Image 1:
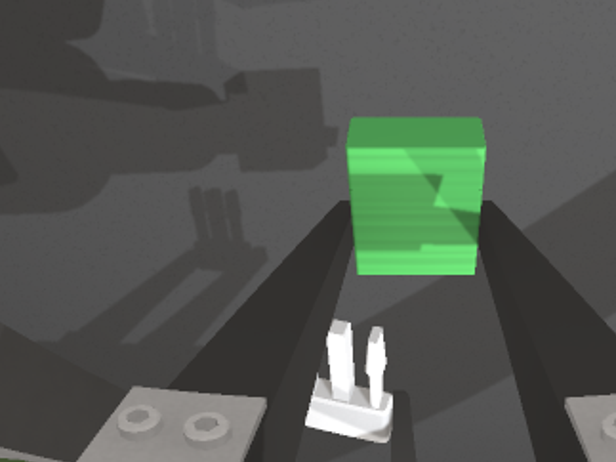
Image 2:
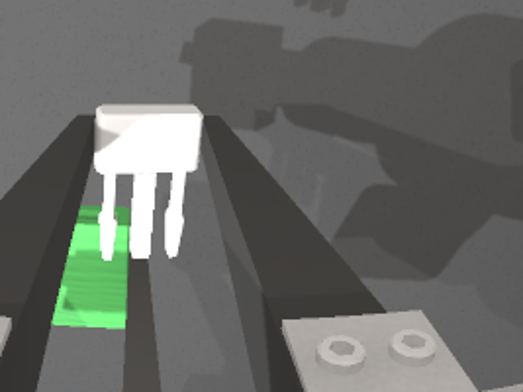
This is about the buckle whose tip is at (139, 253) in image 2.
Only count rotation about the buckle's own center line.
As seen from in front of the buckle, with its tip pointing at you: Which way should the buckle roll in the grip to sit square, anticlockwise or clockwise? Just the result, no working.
Anticlockwise
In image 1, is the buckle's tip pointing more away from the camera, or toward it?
Toward
